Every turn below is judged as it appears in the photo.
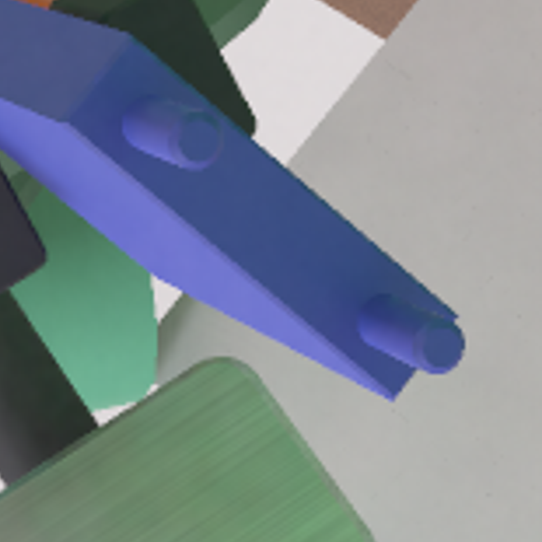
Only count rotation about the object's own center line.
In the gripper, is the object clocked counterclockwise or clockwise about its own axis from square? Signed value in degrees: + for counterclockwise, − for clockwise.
20.6
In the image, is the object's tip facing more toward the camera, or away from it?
toward
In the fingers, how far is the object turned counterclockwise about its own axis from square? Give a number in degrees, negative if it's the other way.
20.6
